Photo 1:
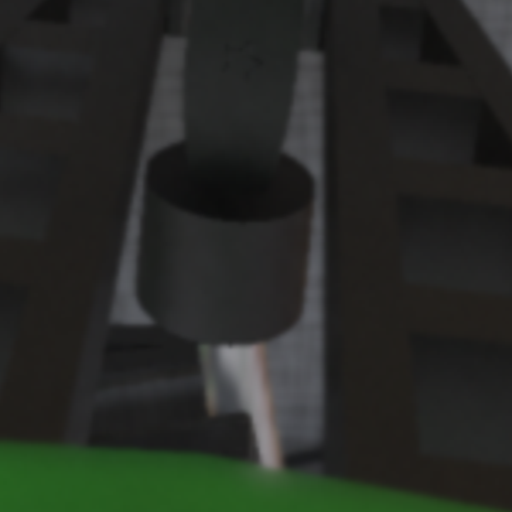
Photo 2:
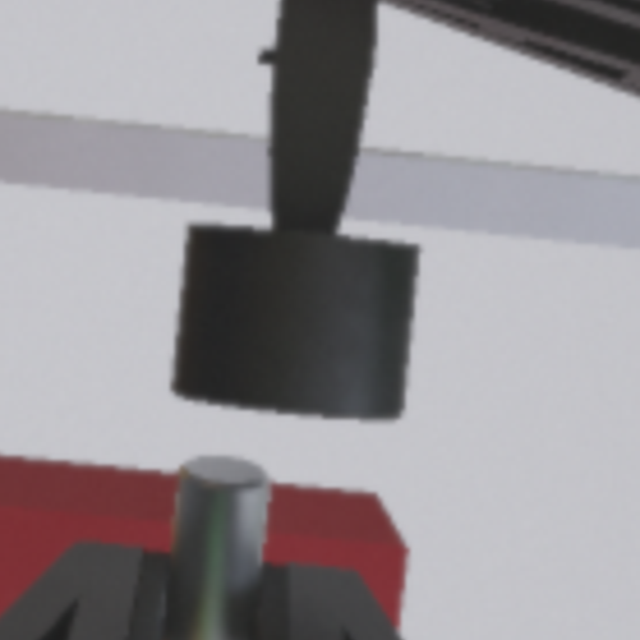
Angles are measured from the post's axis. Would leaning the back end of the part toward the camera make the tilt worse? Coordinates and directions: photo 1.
Yes
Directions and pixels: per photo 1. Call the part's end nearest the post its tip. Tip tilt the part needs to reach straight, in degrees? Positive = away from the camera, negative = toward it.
-2°
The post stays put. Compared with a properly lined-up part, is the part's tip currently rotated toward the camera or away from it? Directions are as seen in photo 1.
The tip is rotated 2° away from the camera.
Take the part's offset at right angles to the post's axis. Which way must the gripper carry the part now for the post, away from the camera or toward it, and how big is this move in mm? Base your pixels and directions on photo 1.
Away from the camera, 3.6 mm.
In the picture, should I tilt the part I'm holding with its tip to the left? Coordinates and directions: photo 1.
No
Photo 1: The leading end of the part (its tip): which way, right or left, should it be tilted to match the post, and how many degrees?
Right, 13°
